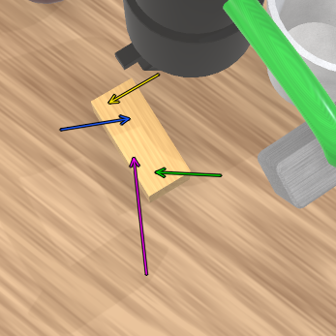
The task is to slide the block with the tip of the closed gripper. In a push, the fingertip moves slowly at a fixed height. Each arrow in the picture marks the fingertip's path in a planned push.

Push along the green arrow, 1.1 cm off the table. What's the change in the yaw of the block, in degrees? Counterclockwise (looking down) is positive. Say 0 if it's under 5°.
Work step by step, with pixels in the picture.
The push goes from (220, 175) to (156, 172).
In the picture, it goes mostly left.
The center of mass is at (140, 140).
The push's line passes below the center of mass.
Pushing left, below the center of mass, turns it clockwise.
Answer: -37
